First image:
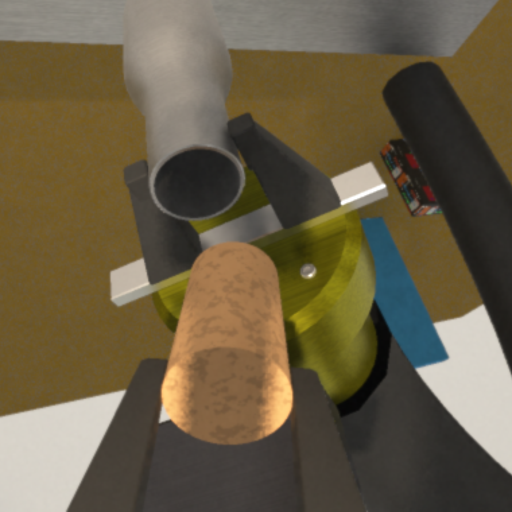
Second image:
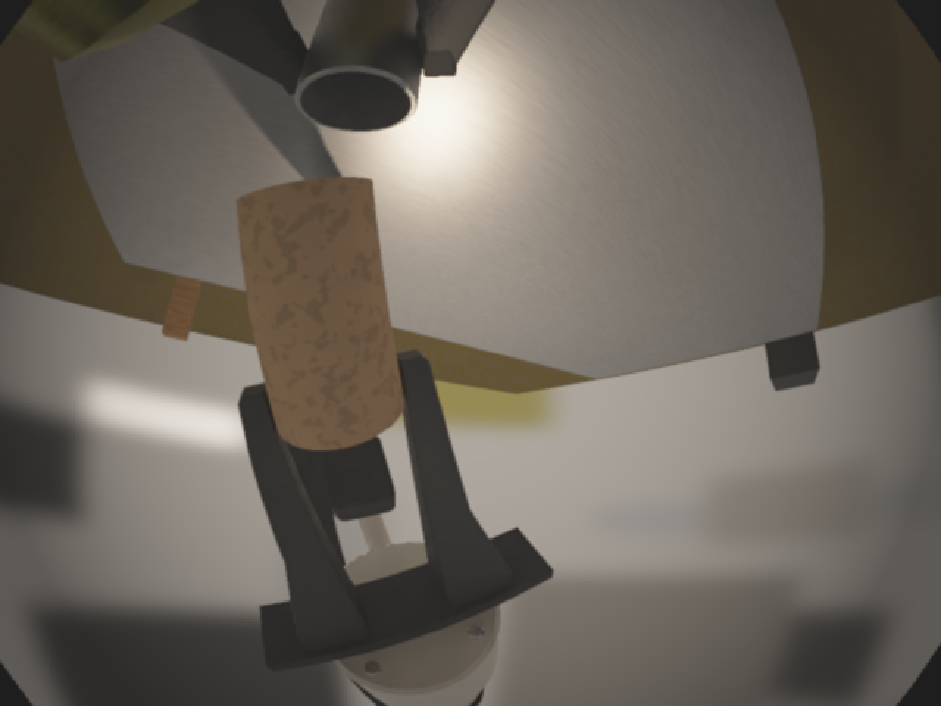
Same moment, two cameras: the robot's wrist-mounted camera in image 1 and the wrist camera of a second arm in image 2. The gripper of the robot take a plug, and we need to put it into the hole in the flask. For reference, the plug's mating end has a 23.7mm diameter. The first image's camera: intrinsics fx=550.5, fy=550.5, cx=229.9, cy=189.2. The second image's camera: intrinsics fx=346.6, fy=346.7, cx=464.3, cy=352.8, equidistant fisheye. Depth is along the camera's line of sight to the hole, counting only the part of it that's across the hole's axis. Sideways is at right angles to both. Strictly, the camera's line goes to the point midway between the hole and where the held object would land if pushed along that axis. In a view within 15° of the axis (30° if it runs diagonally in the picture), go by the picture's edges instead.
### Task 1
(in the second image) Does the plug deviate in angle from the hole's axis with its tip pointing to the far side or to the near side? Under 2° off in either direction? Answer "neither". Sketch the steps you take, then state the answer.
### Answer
If it were straight, the plug would be seen about 71° from end-on
It's seen about 83° from end-on
Its back end leans 83 - 71 = 12° to the far side, so its tip points to the near side
So: Near side
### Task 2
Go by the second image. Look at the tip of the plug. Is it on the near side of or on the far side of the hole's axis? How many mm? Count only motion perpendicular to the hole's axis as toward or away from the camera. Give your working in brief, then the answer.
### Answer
The second image: tip at (304, 190), hole at (355, 104)
The first image: tip at (234, 279), hole at (197, 185)
Let g be the gap along the axis, d the offset away from the second image's camera, and s the offset to the right in the second image
s ≈ -6.8 mm
In the second image it looks 14.4 mm out along the axis: 0.83 g + 0.55 d + 0.03 s = 14.4
In the first image it looks 25.4 mm out along the axis: 0.62 g - 0.78 d - 0.11 s = 25.4
Solving: g = 25.2 mm, d = -11.5 mm
So: Near side, 11.5 mm
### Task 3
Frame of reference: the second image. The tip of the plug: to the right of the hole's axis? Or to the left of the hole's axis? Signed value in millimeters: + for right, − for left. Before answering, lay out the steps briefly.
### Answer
Tip at (304, 190), hole at (355, 104)
Gap along the axis ≈ 25.2 mm
Pushed straight in, it lands at (328, 69)
Its miss has a component of 33.7 px left
Scale that way ≈ 4.96 px/mm
Offset = 33.7 / 4.96 = 6.8 mm
So: -6.8
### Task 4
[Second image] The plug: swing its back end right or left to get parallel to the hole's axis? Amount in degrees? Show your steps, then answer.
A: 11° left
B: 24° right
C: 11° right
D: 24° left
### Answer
Tip at (304, 190)
30 mm back along its center line: (329, 363)
If it were straight, that would be at (295, 378)
The difference has a component of 34.1 px right
At about 5.79 px/mm, that's 34.1 / 5.79 = 5.9 mm
Its back end leans asin(5.9 / 30) = 11° that way, so its tip points left
So: A
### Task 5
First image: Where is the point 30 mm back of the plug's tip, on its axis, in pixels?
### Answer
(229, 362)
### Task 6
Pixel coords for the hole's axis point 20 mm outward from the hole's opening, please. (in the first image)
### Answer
(206, 234)
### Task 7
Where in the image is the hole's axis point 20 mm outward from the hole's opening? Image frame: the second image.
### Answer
(342, 187)
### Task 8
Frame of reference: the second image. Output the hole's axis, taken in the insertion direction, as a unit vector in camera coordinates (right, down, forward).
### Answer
[0.04, -0.99, -0.11]
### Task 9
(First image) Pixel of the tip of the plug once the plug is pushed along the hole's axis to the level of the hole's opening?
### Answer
(220, 215)
